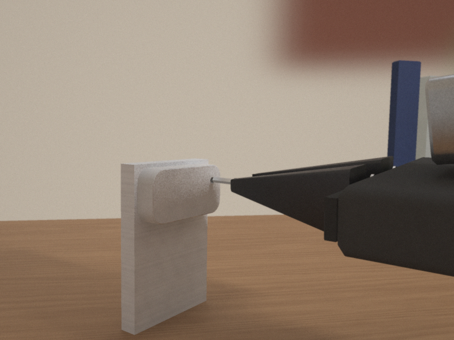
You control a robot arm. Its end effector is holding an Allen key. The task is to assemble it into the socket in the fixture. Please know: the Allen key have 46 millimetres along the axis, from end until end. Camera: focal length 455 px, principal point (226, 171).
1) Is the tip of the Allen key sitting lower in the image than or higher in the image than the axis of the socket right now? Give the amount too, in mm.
0.5 mm higher
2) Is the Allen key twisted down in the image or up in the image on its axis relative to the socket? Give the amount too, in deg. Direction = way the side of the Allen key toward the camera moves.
Hard to tell from this view: probably between 50.0° up and 15.0° down. I'd look again from closer, or from another side.
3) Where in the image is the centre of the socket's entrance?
(212, 180)
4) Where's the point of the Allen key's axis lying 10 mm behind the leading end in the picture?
(225, 180)
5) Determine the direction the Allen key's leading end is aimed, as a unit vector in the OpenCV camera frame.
[-0.75, -0.07, 0.66]
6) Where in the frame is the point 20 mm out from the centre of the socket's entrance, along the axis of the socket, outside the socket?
(237, 182)
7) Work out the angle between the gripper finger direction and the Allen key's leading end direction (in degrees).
5.4
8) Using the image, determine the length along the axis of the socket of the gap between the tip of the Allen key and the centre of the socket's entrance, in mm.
1.5
